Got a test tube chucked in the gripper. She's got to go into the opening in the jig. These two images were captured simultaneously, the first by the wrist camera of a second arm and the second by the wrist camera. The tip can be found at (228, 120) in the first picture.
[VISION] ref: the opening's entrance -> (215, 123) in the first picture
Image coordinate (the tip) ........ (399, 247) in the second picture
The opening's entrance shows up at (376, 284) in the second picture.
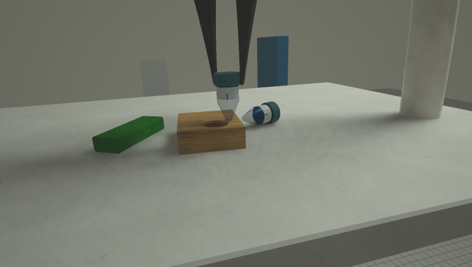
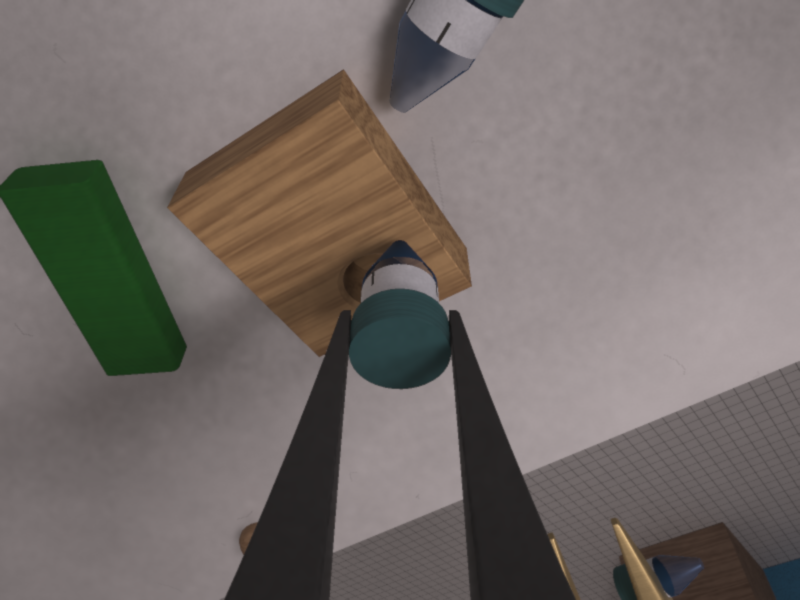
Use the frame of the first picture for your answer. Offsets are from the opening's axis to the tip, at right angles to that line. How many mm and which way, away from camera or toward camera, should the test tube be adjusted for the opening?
11 mm toward the camera.

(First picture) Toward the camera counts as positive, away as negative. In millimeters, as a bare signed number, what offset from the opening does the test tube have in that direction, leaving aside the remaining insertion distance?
-11

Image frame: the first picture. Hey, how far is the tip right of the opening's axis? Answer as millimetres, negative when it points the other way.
14

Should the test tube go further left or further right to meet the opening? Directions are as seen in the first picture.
left
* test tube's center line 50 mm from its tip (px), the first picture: (226, 73)
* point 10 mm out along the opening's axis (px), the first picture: (214, 114)
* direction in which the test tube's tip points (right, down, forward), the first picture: [0.04, 0.95, 0.30]
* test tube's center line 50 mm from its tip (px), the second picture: (399, 354)
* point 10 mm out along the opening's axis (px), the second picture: (375, 303)
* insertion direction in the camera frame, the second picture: [0.00, -0.65, 0.76]
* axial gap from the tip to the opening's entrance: 0 mm
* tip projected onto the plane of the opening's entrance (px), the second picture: (399, 246)
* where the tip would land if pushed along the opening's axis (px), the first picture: (228, 120)

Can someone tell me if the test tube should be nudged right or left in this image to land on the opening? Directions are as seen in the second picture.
It should be nudged left.
